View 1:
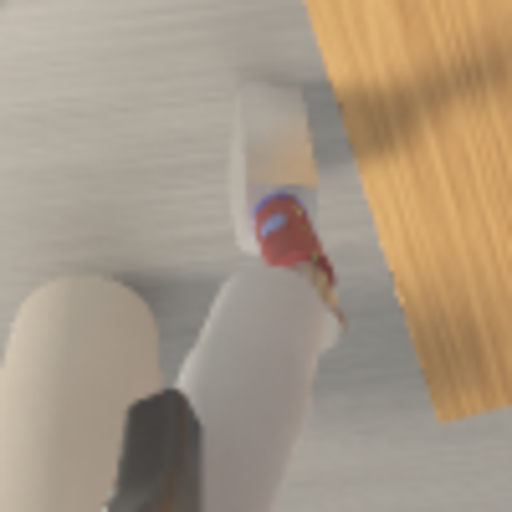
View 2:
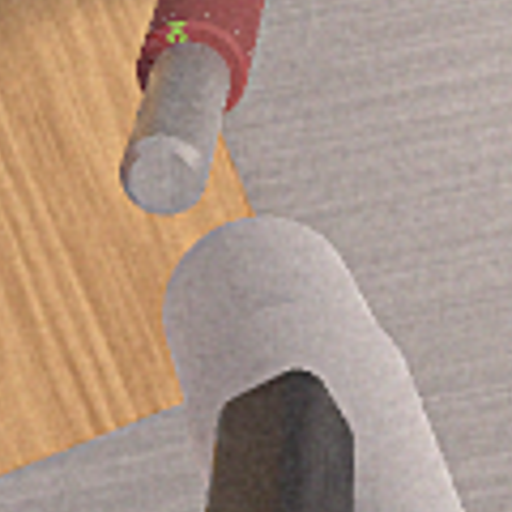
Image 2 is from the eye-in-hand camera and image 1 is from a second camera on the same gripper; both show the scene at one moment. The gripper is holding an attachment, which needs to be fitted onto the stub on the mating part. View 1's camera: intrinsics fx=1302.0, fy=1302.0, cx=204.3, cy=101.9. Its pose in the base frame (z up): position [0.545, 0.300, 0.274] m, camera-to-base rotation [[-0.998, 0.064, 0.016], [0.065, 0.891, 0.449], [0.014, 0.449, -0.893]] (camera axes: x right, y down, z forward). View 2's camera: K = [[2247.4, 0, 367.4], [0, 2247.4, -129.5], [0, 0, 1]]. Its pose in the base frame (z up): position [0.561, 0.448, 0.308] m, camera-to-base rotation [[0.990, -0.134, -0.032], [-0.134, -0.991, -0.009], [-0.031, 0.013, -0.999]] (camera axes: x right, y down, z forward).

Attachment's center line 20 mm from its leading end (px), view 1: [247, 384]

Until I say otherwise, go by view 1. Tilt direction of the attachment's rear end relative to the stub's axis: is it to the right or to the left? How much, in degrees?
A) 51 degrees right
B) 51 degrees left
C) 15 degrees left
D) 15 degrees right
C

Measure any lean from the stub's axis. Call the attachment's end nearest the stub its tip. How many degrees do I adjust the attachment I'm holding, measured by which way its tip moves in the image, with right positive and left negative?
-15°

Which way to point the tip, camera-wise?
Away from the camera.

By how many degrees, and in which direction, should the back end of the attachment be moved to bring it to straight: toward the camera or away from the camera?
3°, toward the camera
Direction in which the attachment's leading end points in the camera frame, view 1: [0.20, -0.29, 0.94]

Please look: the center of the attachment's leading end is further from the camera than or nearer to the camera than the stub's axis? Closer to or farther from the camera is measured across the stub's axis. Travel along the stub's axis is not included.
Nearer

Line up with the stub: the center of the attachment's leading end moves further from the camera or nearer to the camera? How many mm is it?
8.8 mm further
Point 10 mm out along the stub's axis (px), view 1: [329, 351]
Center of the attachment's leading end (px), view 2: [258, 307]
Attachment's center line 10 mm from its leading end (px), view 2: [276, 351]
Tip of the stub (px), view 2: [162, 180]
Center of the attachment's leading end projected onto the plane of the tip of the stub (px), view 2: [269, 240]
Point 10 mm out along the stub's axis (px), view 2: [147, 232]

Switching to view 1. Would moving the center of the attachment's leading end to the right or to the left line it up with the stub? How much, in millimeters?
6.5 mm right

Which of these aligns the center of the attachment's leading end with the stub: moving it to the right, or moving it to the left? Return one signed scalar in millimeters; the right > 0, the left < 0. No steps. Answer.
6.5
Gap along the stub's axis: 12.1 mm
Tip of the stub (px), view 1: [321, 328]
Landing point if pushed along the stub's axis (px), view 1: [263, 289]
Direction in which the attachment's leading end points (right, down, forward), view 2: [-0.19, -0.16, 0.97]
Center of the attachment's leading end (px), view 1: [270, 315]

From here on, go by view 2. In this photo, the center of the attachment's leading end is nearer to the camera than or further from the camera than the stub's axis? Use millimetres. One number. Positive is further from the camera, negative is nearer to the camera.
3.5

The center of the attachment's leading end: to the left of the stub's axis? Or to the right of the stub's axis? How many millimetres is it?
10.4 mm right

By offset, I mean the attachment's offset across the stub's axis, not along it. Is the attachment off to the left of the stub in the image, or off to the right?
It's off to the right.
